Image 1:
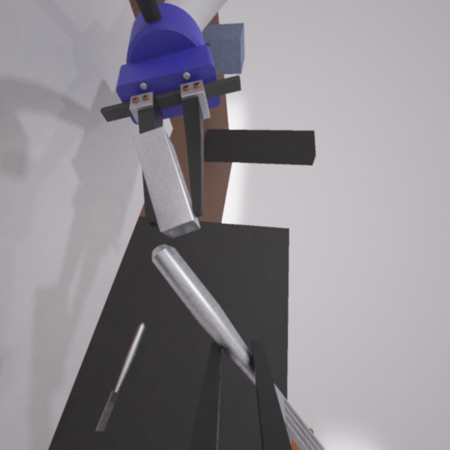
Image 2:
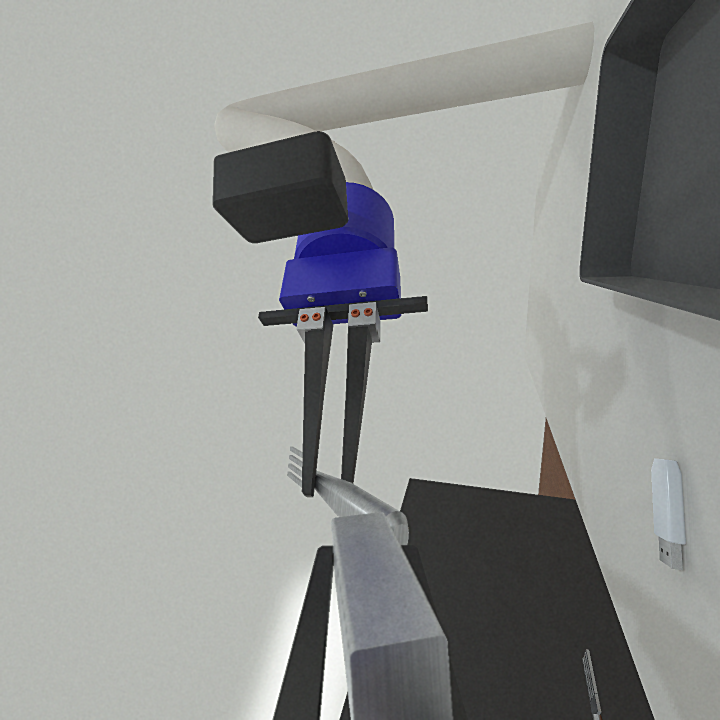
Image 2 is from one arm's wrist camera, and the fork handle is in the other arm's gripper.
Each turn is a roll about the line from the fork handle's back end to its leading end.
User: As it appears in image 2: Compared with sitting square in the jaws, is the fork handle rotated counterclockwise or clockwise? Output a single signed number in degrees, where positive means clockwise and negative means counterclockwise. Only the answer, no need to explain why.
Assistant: 11

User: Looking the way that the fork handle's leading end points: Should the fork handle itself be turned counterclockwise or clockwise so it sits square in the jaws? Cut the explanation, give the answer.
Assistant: clockwise
